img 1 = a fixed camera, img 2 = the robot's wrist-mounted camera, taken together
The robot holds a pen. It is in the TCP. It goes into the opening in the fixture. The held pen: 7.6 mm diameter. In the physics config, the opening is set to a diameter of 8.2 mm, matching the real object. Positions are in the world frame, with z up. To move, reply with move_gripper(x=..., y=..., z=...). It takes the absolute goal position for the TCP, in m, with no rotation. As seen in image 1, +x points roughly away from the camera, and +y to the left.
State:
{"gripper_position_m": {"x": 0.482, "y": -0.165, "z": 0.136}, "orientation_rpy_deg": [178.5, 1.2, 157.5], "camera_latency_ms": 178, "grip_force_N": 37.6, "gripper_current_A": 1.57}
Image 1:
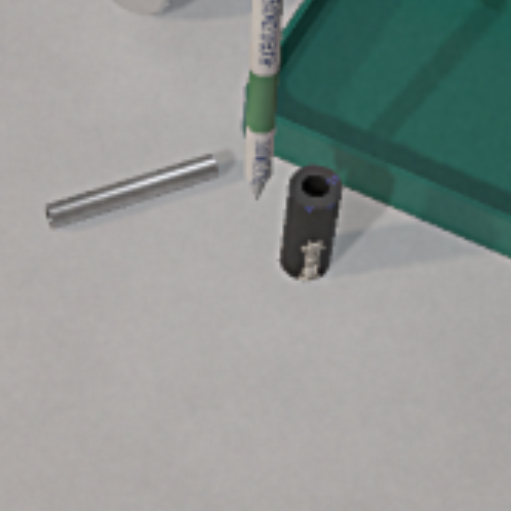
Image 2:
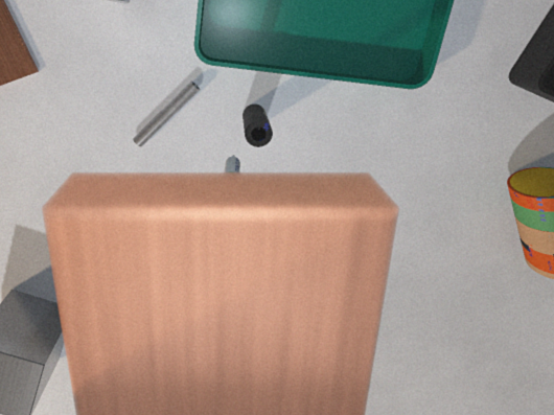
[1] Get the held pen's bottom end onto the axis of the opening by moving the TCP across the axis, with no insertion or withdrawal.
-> move_gripper(x=0.488, y=-0.182, z=0.136)
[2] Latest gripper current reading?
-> 1.57 A
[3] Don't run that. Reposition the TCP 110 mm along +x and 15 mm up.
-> move_gripper(x=0.592, y=-0.165, z=0.151)
